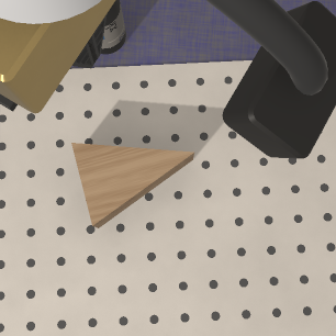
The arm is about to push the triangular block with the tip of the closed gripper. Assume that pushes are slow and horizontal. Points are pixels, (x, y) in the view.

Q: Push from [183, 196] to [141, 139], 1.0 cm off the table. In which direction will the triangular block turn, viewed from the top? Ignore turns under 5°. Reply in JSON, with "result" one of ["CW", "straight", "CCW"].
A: {"result": "CCW"}
